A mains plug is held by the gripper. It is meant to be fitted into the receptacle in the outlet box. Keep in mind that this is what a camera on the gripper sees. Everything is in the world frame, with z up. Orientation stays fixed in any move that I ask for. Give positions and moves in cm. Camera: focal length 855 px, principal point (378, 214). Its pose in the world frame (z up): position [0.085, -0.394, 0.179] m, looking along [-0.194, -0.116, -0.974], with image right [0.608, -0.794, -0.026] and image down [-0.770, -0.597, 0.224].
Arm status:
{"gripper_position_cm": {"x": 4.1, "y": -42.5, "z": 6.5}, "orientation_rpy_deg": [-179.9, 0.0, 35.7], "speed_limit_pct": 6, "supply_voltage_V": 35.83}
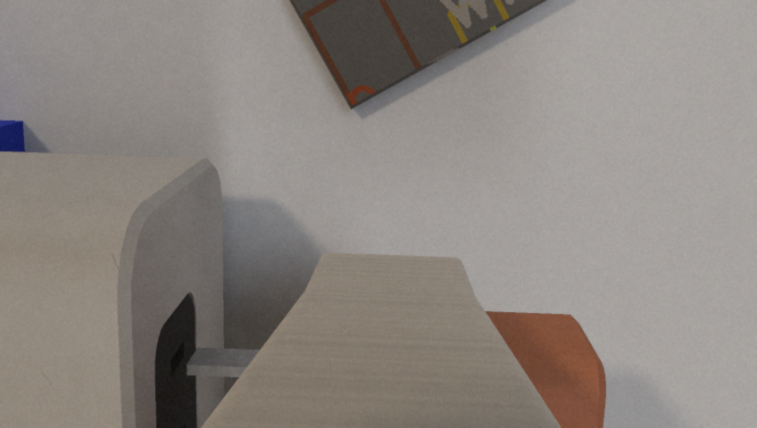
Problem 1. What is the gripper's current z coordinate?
6.5

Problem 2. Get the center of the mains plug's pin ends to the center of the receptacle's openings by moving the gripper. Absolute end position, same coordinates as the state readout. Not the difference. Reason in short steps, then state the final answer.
Now at {"x": 4.1, "y": -42.5, "z": 6.5}
Move by {"x": -0.1, "y": 0.2, "z": 0.0}
x: 4.1 - 0.1 = 4.0
y: -42.5 + 0.2 = -42.3
z: 6.5 + 0.0 = 6.5
=> {"x": 4.0, "y": -42.3, "z": 6.5}
